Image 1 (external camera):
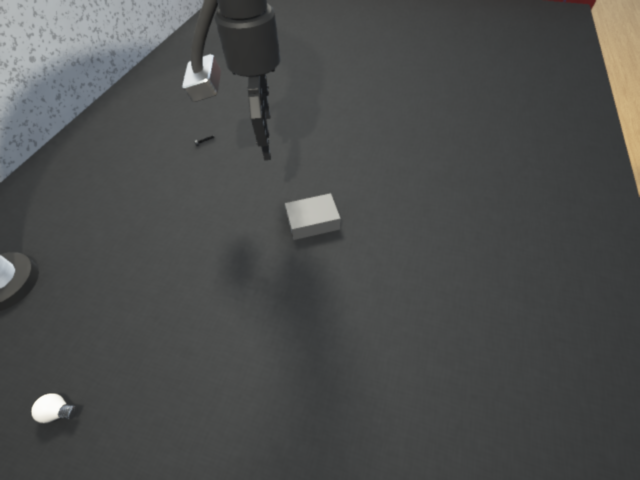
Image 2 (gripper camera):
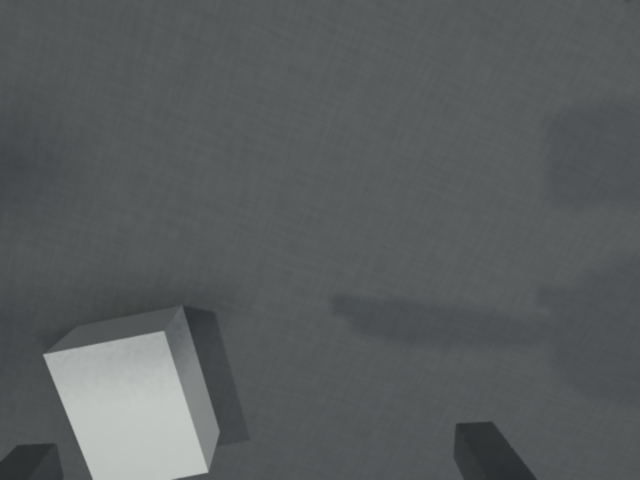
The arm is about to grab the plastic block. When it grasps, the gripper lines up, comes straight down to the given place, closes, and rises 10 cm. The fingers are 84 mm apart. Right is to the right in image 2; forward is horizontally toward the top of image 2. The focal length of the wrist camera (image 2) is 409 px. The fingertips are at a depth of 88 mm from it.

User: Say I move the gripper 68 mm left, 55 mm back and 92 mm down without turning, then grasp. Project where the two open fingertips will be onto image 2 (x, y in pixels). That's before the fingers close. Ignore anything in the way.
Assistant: [42, 412] and [228, 403]

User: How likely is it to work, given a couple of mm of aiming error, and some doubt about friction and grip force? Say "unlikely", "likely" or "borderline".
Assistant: likely

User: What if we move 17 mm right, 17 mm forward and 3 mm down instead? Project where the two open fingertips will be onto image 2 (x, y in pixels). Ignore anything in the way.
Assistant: [139, 381] and [535, 364]

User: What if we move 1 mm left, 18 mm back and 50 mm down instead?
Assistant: [151, 393] and [396, 381]

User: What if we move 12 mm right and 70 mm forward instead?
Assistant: [68, 116] and [550, 105]

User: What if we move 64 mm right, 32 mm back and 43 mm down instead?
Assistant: [342, 438] and [585, 426]

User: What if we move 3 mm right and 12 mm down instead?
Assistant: [100, 424] and [448, 408]
